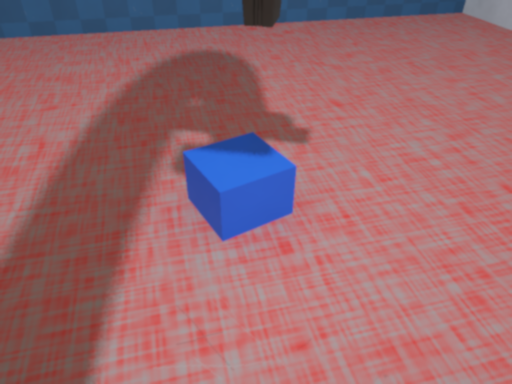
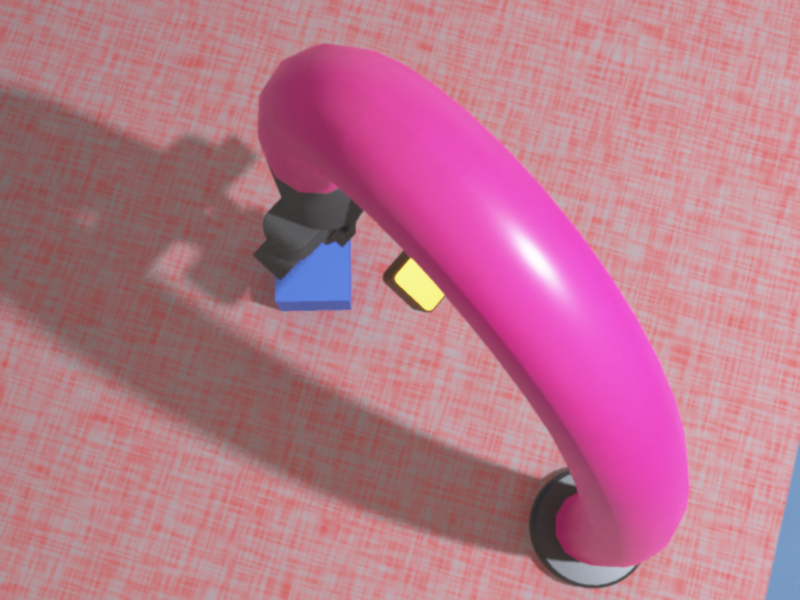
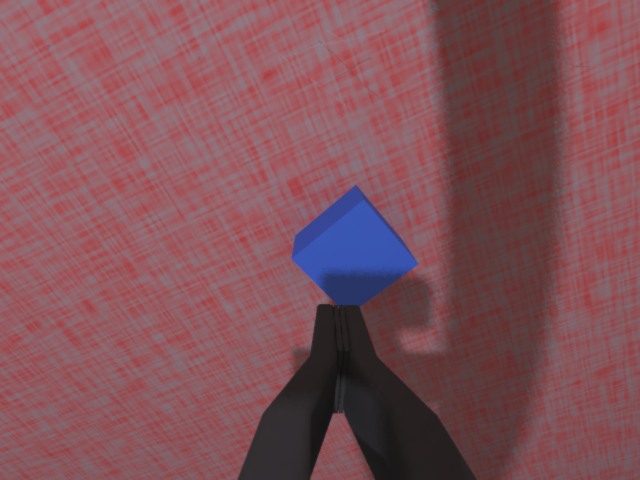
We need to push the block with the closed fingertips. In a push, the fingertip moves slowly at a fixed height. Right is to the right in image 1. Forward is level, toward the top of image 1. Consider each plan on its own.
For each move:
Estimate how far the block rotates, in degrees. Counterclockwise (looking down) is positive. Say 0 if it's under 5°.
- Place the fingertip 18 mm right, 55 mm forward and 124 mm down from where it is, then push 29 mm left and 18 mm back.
25
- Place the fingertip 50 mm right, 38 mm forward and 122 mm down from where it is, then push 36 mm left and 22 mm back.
-21
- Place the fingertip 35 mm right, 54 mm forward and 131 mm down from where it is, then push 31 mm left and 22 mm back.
0
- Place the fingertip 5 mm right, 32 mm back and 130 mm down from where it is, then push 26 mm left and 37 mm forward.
-36
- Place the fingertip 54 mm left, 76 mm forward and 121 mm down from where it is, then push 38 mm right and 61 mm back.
23
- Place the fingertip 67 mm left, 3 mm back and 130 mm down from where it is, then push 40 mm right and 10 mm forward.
12
